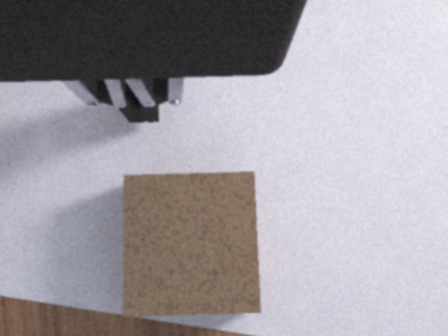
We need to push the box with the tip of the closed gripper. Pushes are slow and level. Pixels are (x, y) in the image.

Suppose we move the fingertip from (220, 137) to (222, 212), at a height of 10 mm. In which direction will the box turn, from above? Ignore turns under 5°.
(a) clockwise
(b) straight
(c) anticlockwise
a
